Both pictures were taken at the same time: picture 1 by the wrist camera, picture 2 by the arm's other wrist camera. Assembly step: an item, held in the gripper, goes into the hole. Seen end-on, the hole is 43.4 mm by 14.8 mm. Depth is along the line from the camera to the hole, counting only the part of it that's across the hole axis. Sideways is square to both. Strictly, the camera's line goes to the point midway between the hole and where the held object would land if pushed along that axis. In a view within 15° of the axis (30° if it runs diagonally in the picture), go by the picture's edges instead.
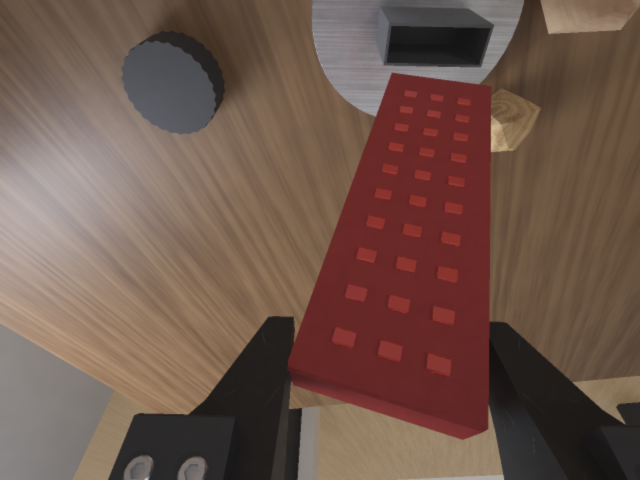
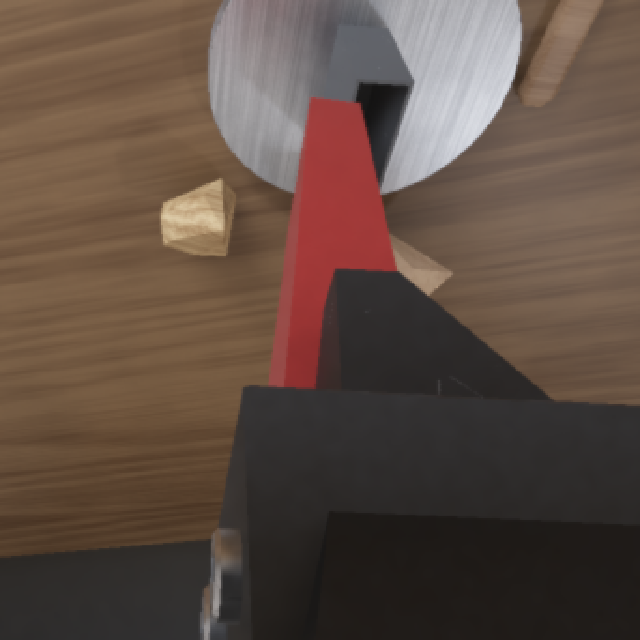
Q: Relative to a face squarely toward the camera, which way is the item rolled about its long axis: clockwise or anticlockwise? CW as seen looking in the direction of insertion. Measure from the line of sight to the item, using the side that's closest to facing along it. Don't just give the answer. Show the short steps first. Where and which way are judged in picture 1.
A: Across its tip, its midline runs from (391, 87) to (483, 100)
Square to the camera, that would run from (390, 90) to (484, 97)
So it's rolled about 4° clockwise
Answer: Clockwise

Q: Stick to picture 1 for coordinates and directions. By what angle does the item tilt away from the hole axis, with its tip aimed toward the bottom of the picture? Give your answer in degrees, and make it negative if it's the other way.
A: -10

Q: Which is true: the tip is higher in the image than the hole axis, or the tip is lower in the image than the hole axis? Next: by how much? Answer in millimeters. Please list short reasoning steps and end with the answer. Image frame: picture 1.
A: Tip at (436, 93), hole at (436, 46)
Gap along the axis ≈ 13.7 mm
Pushed straight in, it lands at (429, 83)
Its miss has a component of 37.9 px toward the bottom of the picture
Scale that way ≈ 2.36 px/mm
Offset = 37.9 / 2.36 = 16.1 mm
Answer: Lower, 16.1 mm

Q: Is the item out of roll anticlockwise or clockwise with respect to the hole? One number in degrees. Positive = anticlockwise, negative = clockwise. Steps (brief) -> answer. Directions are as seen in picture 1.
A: Across its tip, its midline runs from (391, 87) to (483, 100)
Matched to the hole, that would run from (391, 87) to (483, 100)
So it's rolled about 0°
Answer: 0

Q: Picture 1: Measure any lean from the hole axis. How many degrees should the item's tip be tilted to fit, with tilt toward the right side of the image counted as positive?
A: -16°
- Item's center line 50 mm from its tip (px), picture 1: (422, 163)
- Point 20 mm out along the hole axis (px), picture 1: (447, 59)
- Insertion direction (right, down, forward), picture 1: [0.02, -0.69, 0.73]
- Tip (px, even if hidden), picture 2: (321, 170)
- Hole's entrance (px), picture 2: (366, 146)
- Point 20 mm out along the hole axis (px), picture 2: (378, 184)
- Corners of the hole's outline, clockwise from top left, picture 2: (359, 82), (409, 85), (373, 201), (330, 199)
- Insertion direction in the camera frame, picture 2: [0.02, -0.69, 0.73]
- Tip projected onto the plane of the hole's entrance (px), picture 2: (316, 145)

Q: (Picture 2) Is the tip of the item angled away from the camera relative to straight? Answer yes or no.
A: yes

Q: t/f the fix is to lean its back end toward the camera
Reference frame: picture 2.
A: false
